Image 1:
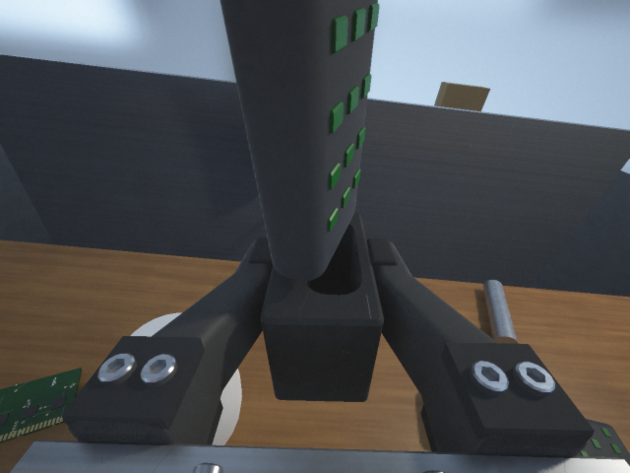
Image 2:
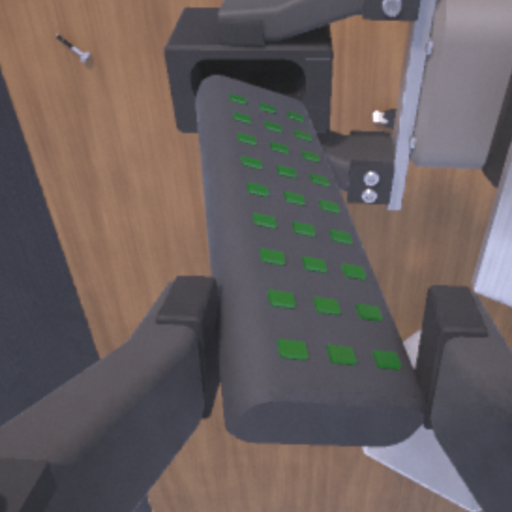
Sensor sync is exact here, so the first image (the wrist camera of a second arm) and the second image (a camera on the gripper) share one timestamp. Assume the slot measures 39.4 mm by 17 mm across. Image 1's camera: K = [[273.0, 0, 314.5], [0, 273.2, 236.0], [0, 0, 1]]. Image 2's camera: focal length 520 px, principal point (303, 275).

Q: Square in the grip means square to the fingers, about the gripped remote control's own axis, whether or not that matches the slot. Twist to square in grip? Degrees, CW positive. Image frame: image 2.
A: -22°
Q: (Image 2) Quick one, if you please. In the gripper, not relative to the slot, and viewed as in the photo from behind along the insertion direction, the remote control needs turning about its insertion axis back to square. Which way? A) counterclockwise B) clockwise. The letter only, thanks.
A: A
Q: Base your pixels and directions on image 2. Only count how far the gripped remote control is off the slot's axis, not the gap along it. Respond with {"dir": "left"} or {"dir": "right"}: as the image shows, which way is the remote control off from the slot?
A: {"dir": "right"}
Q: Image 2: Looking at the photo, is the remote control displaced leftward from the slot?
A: No
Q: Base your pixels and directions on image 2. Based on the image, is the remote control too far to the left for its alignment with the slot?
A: No
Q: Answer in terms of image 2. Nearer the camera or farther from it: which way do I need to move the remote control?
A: Nearer the camera.
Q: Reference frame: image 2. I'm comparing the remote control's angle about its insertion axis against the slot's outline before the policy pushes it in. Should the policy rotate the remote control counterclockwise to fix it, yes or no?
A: Yes.
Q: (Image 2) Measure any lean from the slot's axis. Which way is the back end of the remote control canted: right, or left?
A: It's canted right.
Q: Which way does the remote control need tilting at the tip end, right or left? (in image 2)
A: Right
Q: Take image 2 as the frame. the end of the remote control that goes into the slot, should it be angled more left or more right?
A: right
